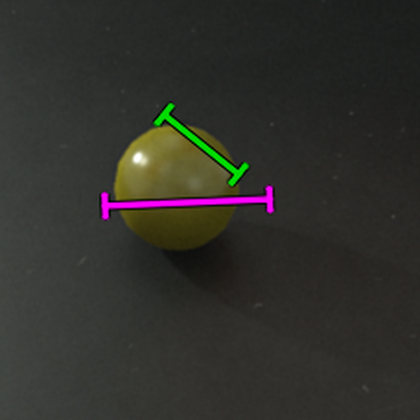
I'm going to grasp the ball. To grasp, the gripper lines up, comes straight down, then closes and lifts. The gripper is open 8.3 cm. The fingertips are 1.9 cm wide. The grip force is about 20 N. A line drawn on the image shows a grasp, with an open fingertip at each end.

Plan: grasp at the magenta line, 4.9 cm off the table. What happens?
A finger catches its edge, and pushes it aside.
